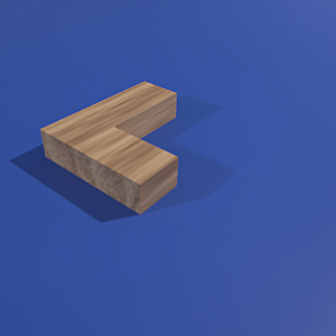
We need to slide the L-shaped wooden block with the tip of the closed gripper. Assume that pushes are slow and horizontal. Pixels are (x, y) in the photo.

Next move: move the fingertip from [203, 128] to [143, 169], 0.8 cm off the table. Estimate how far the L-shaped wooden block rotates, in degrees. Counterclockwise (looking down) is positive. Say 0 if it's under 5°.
-27
